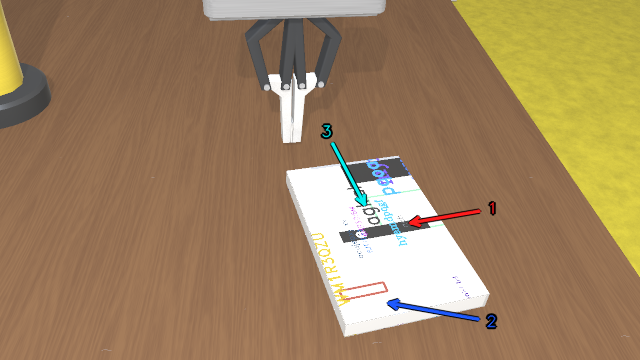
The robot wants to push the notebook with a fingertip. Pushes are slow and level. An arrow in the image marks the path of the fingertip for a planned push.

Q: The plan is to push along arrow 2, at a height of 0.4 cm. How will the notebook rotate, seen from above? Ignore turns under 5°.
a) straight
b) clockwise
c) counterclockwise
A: b
